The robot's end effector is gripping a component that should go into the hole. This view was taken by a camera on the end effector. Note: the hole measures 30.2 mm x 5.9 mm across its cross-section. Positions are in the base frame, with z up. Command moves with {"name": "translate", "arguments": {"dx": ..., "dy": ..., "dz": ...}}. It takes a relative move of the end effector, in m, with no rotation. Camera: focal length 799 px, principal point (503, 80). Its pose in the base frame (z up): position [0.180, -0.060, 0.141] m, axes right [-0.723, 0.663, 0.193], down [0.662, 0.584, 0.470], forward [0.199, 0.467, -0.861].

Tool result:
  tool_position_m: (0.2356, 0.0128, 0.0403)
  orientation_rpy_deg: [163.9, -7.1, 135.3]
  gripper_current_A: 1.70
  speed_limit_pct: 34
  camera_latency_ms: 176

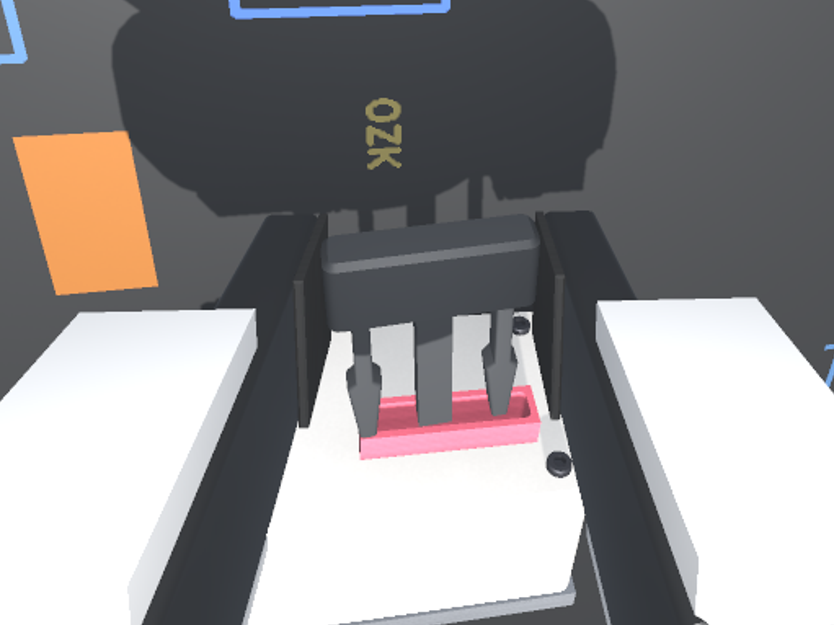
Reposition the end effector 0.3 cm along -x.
{"name": "translate", "arguments": {"dx": -0.0030, "dy": 0.0000, "dz": 0.0000}}
